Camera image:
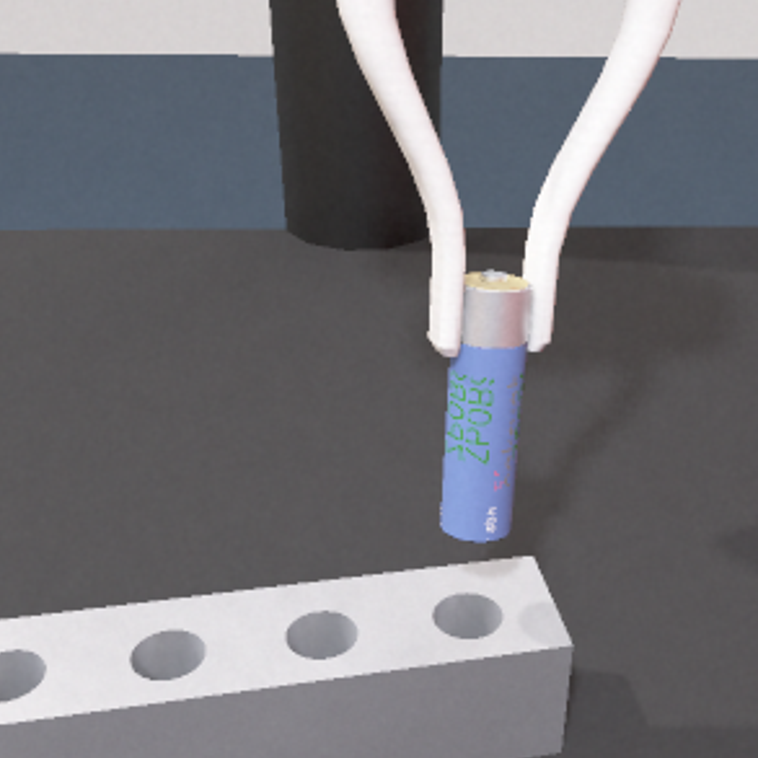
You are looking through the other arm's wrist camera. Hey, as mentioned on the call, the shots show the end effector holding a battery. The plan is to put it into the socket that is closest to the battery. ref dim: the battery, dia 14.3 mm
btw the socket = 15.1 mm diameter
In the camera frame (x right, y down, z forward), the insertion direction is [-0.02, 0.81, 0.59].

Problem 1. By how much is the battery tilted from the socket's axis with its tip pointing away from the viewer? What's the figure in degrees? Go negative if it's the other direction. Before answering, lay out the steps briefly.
If it were straight, the battery would be seen about 54° from end-on
It's seen about 64° from end-on
Its tail end leans 64 - 54 = 10° away from the viewer, so its tip points toward the viewer
Final answer: -10

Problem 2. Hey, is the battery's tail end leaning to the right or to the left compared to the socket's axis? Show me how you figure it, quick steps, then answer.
Tip at [475, 527]
50 mm back along its center line: [493, 280]
If it were straight, that would be at [483, 296]
The difference has a component of 10.1 px to the right
At about 5.6 px/mm, that's 10.1 / 5.6 = 1.8 mm
Its tail end leans asin(1.8 / 50) = 2° that way, so its tip points to the left
Final answer: Right
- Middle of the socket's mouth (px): [467, 615]
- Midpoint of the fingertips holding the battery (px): [489, 349]
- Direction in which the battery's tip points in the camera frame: [-0.06, 0.90, 0.43]
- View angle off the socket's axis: 49°
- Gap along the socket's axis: 22.2 mm
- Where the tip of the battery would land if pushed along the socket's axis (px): [472, 611]
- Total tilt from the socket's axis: 11°
